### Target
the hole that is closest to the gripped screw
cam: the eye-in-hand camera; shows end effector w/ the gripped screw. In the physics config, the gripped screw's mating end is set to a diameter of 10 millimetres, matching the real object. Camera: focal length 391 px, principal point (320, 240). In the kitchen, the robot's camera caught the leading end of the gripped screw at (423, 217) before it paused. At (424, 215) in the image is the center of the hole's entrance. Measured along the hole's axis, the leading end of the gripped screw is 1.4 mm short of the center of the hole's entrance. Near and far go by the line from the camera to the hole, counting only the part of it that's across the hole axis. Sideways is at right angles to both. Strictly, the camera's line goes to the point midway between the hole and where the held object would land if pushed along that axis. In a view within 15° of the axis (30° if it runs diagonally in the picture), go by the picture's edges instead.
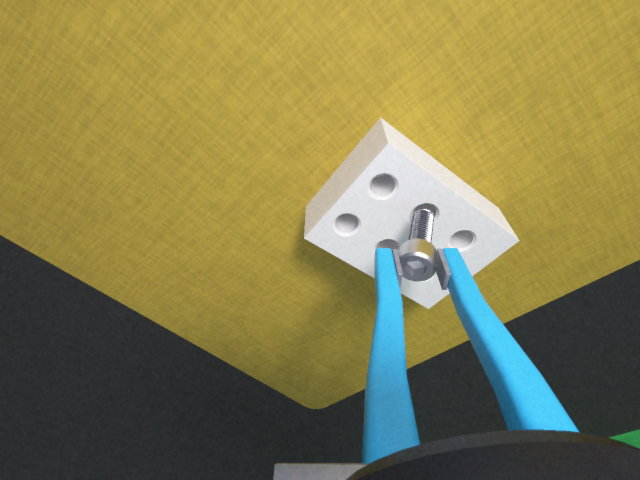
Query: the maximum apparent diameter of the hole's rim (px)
25

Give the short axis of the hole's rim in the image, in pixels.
19

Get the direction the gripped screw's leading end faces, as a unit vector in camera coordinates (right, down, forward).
[0.28, -0.59, 0.76]

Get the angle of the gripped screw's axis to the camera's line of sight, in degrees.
33

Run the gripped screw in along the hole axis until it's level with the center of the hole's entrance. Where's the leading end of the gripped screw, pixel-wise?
(422, 215)

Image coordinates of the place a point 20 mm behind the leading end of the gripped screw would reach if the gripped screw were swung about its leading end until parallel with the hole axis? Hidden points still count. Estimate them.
(432, 243)

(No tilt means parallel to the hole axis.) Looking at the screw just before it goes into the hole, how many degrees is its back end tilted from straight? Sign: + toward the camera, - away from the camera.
+7°

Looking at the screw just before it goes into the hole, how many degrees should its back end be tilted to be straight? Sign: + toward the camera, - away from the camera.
-7°

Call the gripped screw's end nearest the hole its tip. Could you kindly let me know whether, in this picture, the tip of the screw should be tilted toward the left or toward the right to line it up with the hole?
The tip should be tilted toward the left.

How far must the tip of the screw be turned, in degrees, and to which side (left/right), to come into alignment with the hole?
14 degrees, left

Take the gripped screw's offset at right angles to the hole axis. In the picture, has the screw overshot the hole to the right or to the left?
It has overshot to the left.

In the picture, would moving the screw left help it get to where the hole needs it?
No
